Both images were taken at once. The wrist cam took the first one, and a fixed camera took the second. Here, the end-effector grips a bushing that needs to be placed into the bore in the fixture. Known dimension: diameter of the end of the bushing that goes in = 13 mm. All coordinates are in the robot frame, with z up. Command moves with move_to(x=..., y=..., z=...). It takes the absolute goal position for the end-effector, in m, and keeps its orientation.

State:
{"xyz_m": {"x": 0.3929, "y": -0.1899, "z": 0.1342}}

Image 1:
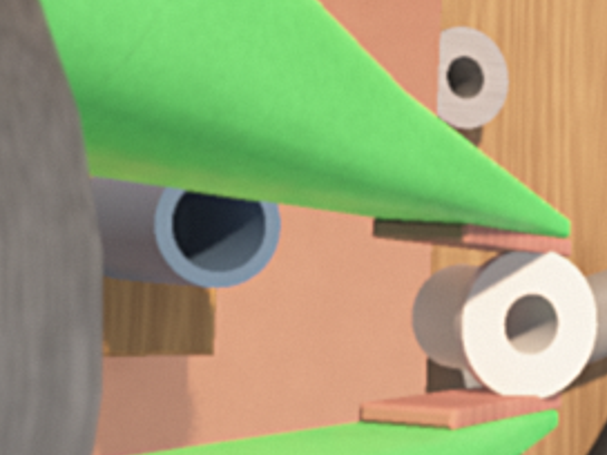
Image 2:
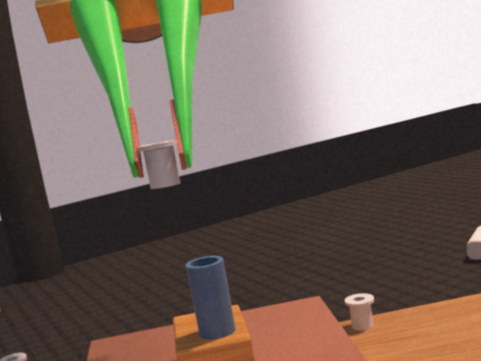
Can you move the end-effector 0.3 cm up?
move_to(x=0.3929, y=-0.1899, z=0.1372)
